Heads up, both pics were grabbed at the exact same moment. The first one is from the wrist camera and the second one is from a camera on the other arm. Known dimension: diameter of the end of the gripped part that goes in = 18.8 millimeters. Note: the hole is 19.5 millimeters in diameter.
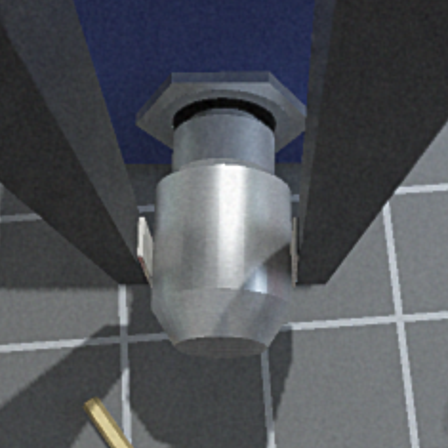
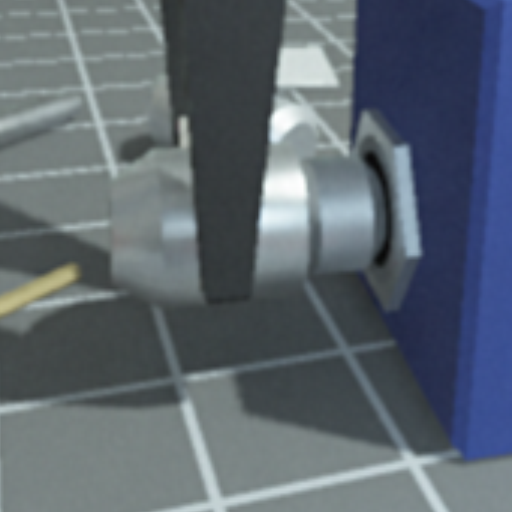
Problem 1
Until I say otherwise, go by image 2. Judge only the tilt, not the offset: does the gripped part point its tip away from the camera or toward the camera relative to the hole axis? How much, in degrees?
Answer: 0°
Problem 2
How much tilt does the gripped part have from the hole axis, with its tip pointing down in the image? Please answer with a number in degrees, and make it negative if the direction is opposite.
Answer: 0
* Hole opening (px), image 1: [224, 124]
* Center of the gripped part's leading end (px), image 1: [224, 126]
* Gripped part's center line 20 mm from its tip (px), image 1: [222, 225]
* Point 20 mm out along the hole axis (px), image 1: [223, 224]
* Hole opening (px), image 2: [374, 208]
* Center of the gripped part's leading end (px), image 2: [373, 209]
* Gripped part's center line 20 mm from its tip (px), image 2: [255, 220]
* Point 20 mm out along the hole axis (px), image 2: [256, 218]
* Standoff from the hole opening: 0 mm
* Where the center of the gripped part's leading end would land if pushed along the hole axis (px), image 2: [374, 209]
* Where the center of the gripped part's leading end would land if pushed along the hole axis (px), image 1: [224, 125]
